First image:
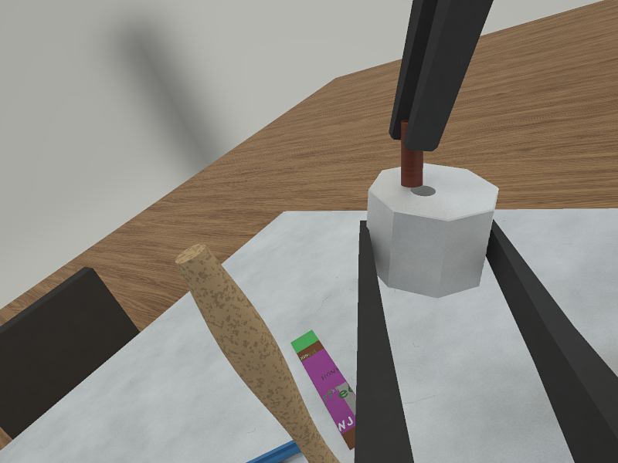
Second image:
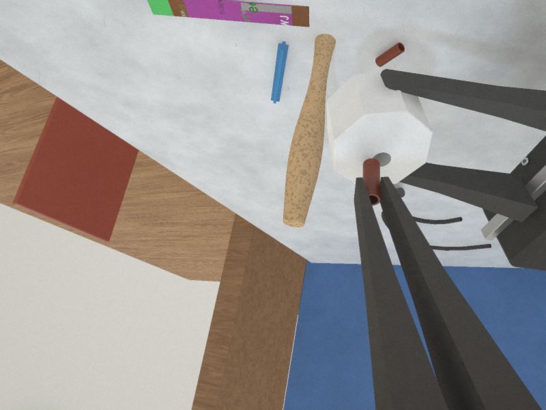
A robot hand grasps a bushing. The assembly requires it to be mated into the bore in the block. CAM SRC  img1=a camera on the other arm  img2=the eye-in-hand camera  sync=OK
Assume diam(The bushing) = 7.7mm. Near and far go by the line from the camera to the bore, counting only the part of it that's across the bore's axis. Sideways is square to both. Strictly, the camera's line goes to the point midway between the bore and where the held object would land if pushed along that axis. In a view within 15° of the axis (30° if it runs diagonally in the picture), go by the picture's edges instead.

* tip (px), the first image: (411, 184)
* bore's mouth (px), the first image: (423, 190)
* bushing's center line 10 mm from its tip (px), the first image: (412, 156)
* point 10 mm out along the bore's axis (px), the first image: (426, 164)
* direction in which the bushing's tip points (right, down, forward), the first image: [0.07, 0.93, 0.37]
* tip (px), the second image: (371, 164)
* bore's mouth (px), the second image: (381, 159)
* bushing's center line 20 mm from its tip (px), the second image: (371, 196)
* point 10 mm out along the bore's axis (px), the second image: (385, 174)
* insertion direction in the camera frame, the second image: [-0.02, -0.73, 0.68]
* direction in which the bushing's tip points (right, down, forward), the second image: [0.14, -0.73, 0.67]
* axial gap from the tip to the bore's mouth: 0.8 mm
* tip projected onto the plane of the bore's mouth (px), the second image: (371, 163)
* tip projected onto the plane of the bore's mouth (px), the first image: (411, 186)

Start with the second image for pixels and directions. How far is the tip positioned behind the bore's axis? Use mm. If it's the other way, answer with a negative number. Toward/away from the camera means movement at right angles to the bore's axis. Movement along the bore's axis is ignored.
+0.6

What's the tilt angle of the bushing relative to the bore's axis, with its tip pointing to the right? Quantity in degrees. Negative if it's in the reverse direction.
+9

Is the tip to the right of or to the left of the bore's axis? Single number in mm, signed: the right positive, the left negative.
-4.9

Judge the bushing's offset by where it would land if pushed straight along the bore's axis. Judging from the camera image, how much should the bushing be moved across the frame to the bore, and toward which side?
4.9 mm toward the right
